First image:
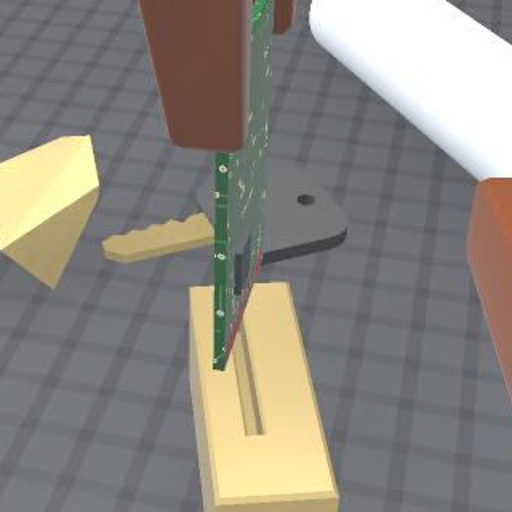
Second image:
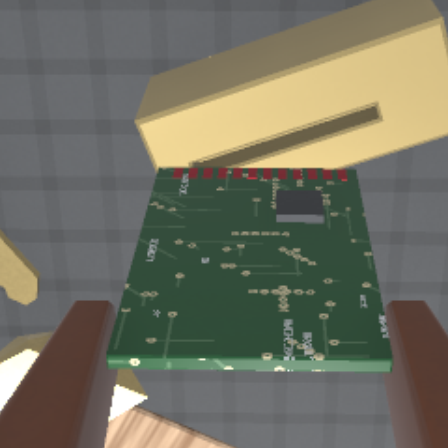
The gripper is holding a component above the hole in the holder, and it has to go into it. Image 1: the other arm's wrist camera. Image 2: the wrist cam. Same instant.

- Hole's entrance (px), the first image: (244, 364)
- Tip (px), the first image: (239, 310)
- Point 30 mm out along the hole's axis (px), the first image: (249, 200)
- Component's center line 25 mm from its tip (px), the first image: (243, 170)
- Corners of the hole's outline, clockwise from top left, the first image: (227, 304), (241, 303), (263, 432), (248, 433)
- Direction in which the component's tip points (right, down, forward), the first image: [0.00, 0.82, 0.57]
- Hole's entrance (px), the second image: (284, 142)
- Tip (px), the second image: (257, 172)
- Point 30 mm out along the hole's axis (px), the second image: (287, 236)
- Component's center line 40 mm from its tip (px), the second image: (250, 329)
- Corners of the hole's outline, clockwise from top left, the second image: (191, 164), (375, 104), (379, 119), (197, 177)
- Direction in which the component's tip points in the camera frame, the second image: [0.02, -0.52, 0.85]
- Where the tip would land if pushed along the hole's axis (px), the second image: (257, 153)
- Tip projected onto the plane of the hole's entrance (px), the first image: (238, 345)
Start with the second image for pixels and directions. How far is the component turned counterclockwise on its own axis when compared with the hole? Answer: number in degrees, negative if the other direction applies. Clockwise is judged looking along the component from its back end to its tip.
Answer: -19
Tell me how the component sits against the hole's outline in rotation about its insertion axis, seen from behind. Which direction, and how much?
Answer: Clockwise, 19 degrees
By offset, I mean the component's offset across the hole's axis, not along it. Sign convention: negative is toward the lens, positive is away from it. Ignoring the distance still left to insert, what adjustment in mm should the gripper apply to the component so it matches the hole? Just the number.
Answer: -1.7
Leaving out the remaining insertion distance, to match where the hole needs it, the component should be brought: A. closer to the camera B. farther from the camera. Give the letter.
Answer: A
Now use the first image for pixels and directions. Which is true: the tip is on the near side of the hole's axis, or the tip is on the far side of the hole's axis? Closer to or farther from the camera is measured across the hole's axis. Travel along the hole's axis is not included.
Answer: Far side
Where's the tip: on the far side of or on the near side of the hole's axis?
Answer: Far side
